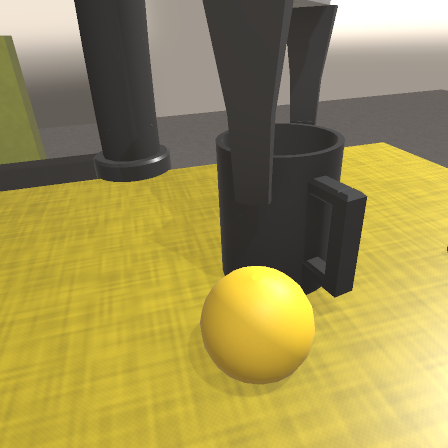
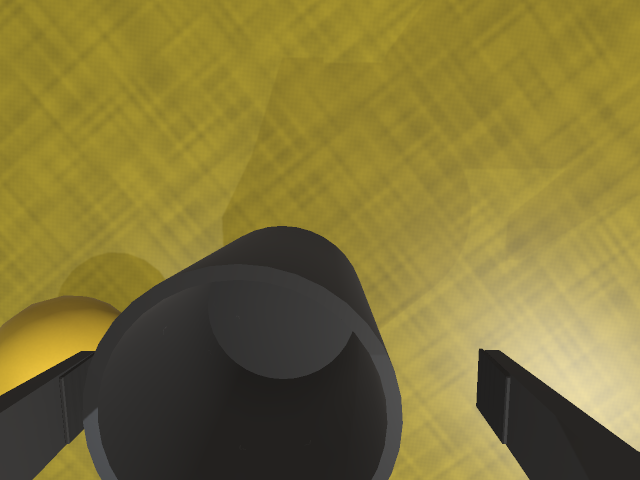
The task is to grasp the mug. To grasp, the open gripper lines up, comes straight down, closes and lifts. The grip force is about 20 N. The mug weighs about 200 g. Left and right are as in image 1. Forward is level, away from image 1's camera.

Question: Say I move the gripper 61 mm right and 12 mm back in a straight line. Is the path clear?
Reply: No.
